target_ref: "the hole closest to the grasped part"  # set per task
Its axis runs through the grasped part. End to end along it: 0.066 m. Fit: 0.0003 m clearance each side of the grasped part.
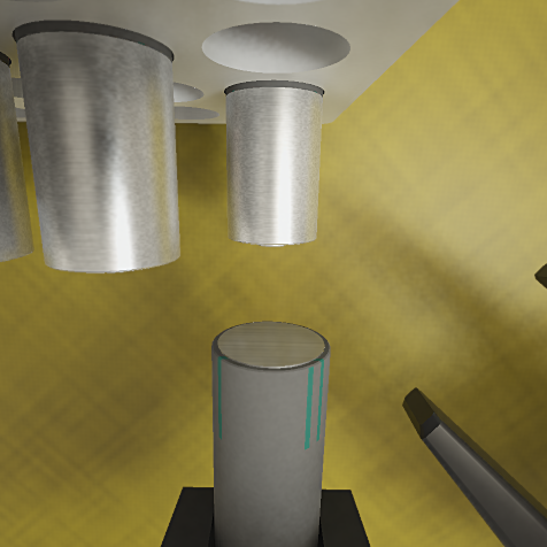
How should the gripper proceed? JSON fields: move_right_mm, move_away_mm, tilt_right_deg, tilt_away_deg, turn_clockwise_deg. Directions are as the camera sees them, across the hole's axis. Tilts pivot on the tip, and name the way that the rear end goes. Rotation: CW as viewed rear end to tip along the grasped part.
{"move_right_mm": 0.0, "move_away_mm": -0.2, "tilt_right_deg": 0, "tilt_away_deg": 0, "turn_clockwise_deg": 0}
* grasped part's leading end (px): (271, 341)
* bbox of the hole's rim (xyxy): [202, 22, 350, 73]
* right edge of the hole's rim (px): (349, 53)
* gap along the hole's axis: 40 mm
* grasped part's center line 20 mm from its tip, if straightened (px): (269, 451)
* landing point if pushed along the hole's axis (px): (275, 52)
